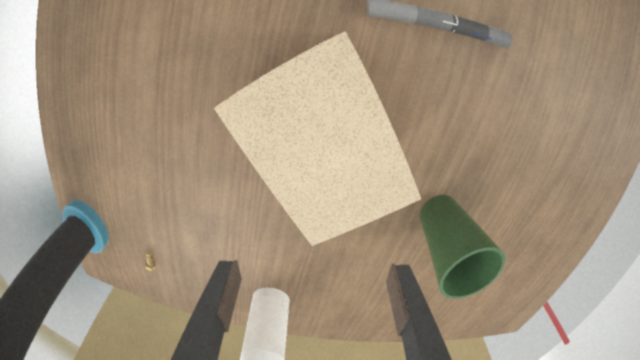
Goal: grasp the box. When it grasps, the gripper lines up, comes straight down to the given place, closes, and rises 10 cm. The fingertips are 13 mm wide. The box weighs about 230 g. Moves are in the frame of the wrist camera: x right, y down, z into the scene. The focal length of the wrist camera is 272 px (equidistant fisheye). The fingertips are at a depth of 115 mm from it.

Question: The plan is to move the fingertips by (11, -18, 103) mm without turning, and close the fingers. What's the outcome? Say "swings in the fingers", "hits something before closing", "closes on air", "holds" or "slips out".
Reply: slips out
